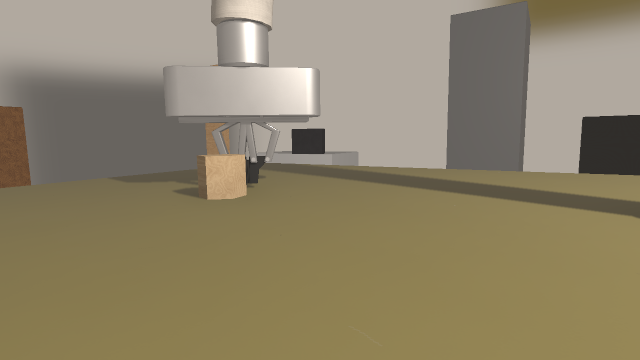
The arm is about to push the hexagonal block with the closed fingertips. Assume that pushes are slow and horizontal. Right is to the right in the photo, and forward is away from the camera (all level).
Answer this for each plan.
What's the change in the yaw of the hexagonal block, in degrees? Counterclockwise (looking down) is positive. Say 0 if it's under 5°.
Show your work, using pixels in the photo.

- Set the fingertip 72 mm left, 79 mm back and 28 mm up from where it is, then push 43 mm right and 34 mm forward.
Center of mass: [222, 175]
Path: [147, 164] to [208, 160]
Looking along the push, its line passes 16 mm left of the center of mass.
Pushing on the left turns it clockwise.
Answer: -38
